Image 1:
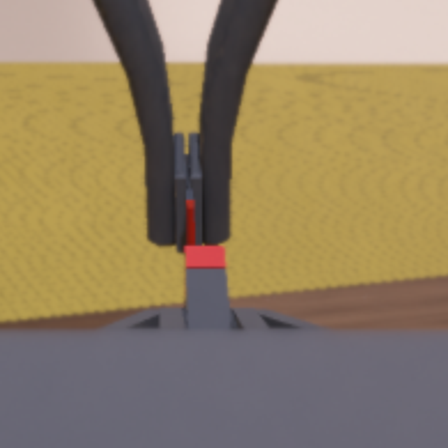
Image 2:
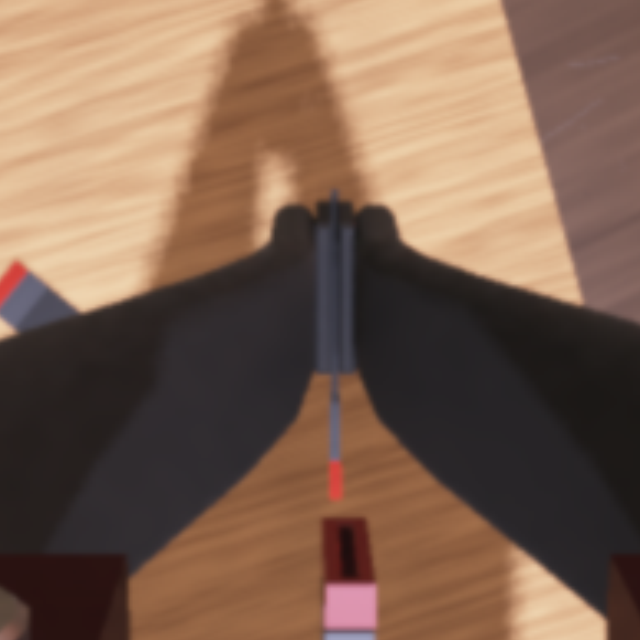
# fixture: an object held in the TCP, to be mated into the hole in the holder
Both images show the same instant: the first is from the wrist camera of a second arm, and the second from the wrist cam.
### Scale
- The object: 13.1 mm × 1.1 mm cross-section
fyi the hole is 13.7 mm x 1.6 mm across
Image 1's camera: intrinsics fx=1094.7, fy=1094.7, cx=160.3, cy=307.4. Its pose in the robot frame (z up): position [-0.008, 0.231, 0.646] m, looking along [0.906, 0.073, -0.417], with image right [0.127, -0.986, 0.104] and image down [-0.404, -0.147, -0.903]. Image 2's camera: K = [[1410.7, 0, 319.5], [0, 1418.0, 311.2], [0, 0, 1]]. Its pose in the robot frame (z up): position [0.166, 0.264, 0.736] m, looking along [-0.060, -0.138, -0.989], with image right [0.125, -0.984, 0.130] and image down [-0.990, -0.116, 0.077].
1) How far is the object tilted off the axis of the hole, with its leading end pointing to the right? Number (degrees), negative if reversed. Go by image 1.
+1
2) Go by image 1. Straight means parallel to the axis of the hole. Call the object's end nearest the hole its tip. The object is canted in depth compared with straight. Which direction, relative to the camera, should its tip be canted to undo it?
Away from the camera
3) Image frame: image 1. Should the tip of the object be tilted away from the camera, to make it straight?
Yes
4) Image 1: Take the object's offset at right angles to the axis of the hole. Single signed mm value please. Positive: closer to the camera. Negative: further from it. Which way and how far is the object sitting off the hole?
3
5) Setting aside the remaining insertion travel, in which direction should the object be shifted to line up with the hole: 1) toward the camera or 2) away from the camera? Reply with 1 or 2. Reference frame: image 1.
2
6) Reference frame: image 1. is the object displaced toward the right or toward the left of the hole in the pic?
toward the left
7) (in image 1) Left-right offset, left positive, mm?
1 mm
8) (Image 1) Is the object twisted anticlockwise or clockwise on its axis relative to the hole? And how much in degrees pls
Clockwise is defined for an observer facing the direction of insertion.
Clockwise, 1°
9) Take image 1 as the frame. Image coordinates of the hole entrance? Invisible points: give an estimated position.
(203, 298)
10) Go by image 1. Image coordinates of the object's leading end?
(191, 251)
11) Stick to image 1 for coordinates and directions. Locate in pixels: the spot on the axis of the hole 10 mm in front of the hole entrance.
(201, 259)
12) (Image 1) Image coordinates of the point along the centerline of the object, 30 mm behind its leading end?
(187, 194)
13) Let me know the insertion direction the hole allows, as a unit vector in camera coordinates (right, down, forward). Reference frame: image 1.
[0.00, 0.58, -0.81]
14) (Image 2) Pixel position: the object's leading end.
(334, 489)
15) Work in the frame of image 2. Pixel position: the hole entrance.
(347, 549)
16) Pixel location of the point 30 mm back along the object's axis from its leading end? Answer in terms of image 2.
(334, 209)
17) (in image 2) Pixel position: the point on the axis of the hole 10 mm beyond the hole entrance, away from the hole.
(347, 464)
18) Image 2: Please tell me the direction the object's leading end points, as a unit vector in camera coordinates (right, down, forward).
[0.00, 1.00, 0.02]
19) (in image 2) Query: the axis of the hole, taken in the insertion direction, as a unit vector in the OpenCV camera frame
[0.00, 0.96, 0.27]
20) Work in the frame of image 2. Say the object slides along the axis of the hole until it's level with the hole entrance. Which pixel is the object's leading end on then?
(334, 559)
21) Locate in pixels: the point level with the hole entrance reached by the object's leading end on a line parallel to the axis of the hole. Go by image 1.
(192, 283)
